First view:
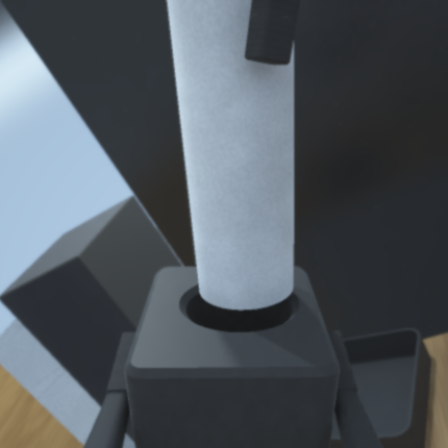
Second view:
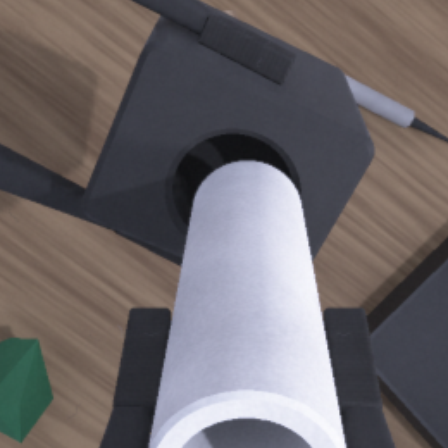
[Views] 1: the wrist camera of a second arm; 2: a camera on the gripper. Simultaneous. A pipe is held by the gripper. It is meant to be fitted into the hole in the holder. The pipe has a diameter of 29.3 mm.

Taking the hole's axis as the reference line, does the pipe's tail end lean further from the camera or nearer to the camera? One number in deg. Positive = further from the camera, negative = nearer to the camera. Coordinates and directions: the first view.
-2
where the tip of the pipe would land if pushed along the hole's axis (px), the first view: (246, 293)
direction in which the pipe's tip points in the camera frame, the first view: [0.06, 0.86, 0.50]
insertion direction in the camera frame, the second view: [0.02, -0.49, 0.87]
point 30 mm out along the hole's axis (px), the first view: (239, 204)
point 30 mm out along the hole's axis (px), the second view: (230, 245)
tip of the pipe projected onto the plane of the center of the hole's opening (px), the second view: (247, 209)
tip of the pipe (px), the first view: (246, 286)
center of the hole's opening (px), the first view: (239, 301)
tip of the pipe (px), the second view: (247, 213)
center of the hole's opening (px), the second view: (232, 194)
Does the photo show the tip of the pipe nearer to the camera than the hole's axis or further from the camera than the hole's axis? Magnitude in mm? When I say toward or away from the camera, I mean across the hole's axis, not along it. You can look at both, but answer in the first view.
5.4 mm further
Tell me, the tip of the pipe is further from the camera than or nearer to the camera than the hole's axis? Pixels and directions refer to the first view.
further
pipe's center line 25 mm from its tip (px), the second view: (247, 250)
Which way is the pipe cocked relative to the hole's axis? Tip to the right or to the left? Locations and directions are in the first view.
right
